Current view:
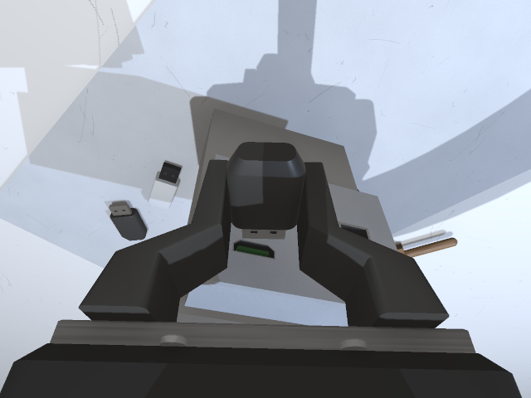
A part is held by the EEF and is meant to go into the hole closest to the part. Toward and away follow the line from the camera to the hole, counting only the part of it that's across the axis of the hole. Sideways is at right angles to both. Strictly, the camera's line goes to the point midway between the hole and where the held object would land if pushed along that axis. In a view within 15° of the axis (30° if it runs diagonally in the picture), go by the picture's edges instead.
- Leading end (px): x=263, y=233
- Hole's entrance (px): x=254, y=248
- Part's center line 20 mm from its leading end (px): x=265, y=195
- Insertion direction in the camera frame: [-0.32, 0.69, 0.65]
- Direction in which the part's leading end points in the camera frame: [-0.02, 0.63, 0.78]
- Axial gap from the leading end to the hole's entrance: 6 mm
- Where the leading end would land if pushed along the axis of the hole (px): x=257, y=244
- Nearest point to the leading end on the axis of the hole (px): x=260, y=237

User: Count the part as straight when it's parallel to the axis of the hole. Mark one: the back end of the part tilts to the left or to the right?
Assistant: left

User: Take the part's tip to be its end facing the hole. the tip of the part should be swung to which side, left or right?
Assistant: left

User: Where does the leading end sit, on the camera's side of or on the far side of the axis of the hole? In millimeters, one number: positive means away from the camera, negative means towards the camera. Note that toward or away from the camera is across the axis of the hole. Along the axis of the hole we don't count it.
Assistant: 2

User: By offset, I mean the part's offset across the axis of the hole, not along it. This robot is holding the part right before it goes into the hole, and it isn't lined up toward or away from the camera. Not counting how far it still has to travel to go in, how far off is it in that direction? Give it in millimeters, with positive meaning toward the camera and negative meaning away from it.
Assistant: -2 mm

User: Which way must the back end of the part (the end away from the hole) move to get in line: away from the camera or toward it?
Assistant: Away from the camera

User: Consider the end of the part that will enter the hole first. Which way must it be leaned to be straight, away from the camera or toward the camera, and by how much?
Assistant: Toward the camera, 13.6°
